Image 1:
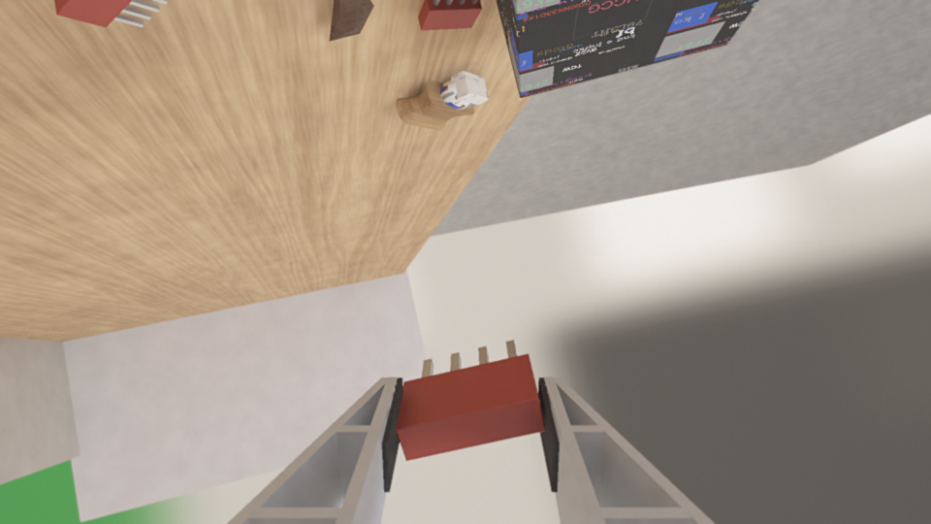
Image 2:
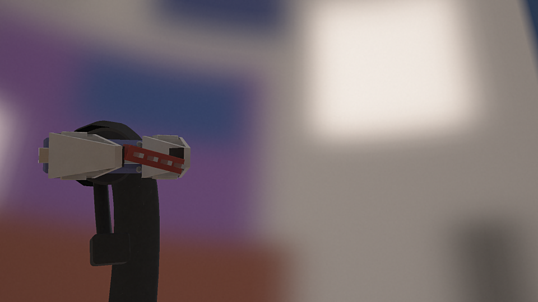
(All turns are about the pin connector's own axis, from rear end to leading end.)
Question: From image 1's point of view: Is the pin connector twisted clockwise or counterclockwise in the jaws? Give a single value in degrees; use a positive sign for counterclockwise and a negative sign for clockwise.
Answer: 14
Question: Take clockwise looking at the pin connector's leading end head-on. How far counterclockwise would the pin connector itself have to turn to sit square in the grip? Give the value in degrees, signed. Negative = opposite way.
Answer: 14
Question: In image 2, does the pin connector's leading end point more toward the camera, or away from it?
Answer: toward
